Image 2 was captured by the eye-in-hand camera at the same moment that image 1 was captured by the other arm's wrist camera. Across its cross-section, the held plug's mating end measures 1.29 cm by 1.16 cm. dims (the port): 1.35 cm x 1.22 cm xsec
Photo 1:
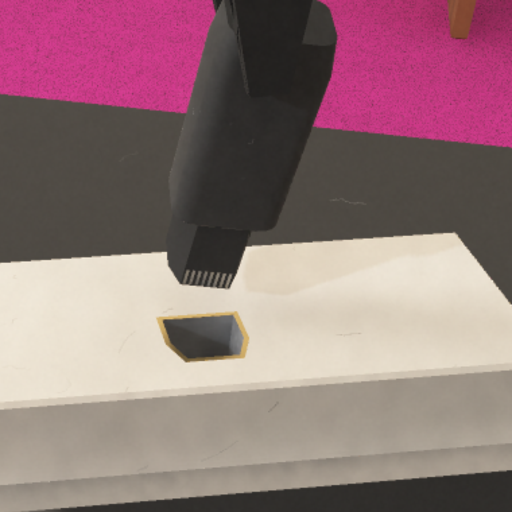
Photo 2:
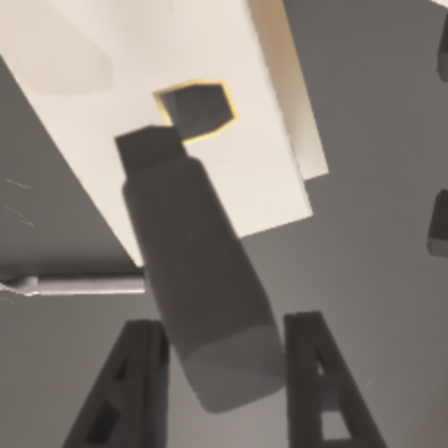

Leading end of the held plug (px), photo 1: (201, 265)
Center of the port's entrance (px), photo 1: (205, 336)
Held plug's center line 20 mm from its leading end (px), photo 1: (228, 181)
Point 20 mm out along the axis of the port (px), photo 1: (216, 242)
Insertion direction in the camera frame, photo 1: [0.01, 0.79, 0.61]
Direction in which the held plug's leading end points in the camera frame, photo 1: [-0.11, 0.66, 0.75]
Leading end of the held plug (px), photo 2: (151, 153)
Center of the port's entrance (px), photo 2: (199, 110)
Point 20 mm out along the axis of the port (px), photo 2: (210, 184)
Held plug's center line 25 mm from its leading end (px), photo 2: (185, 241)
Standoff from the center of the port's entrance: 8.8 mm
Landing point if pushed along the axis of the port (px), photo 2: (149, 122)
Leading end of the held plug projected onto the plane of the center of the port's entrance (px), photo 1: (197, 304)

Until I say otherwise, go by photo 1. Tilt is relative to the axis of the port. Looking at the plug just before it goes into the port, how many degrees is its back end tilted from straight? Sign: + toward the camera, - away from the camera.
+9.7°

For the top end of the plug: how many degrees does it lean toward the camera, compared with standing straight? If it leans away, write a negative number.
+9.7°

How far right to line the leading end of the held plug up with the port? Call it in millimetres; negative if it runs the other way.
2.1

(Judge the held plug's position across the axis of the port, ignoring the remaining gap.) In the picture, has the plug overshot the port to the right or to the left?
It has overshot to the left.

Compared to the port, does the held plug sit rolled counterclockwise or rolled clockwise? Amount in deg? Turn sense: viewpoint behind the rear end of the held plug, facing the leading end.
7.4 deg clockwise

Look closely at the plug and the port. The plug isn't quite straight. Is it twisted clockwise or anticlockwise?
clockwise

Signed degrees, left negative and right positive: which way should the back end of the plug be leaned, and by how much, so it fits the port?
-8.5°

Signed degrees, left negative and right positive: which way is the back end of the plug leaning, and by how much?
+8.5°

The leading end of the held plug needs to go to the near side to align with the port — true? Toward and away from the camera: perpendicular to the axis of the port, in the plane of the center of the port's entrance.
Yes

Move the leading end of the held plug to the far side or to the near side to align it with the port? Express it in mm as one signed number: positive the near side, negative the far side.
9.9

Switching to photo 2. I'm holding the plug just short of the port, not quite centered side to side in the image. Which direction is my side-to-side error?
Leftward.

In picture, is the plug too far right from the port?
No
